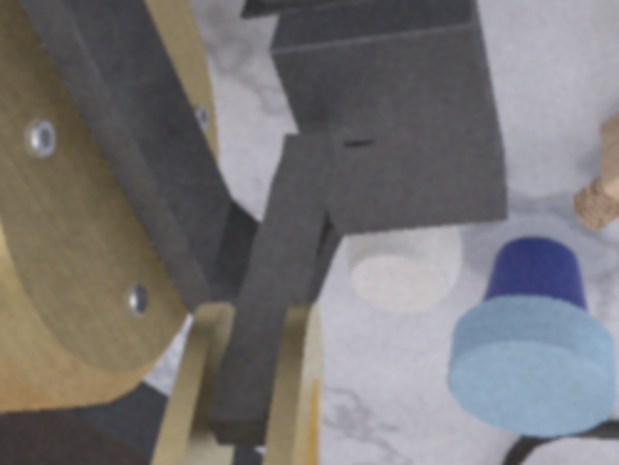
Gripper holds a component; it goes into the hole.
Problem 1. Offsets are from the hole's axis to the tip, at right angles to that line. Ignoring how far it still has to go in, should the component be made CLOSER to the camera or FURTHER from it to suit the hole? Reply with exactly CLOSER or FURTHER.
FURTHER
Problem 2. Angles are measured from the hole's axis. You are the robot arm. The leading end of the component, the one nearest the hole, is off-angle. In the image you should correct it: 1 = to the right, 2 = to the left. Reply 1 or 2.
2
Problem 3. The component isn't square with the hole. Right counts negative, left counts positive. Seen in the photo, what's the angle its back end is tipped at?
2°
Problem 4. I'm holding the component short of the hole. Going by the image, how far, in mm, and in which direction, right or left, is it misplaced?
6.5 mm, left
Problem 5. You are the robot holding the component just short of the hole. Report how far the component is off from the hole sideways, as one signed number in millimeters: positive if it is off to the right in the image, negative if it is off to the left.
-6.5 mm
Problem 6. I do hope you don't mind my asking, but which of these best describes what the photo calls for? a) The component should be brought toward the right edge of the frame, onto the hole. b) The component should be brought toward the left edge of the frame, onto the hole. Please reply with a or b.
a
